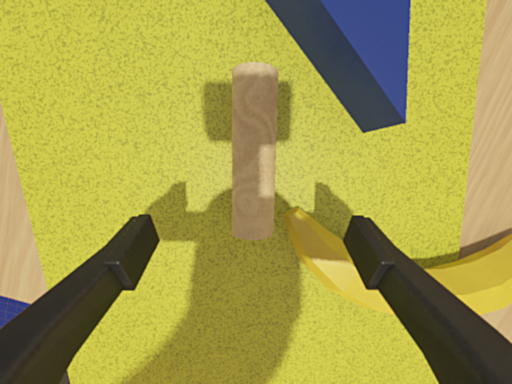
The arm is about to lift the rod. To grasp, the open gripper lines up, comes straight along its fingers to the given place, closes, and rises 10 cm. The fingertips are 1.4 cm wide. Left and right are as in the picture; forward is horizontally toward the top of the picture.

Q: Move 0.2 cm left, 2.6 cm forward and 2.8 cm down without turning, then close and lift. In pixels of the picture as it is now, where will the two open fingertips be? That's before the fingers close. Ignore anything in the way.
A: [172, 165] and [322, 166]

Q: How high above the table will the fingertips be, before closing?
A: 2.8 cm

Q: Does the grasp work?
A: No.

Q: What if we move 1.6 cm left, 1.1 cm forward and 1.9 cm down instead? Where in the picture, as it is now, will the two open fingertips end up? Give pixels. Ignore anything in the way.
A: [140, 195] and [301, 196]

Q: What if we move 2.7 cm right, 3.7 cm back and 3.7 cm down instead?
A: [229, 262] and [357, 262]
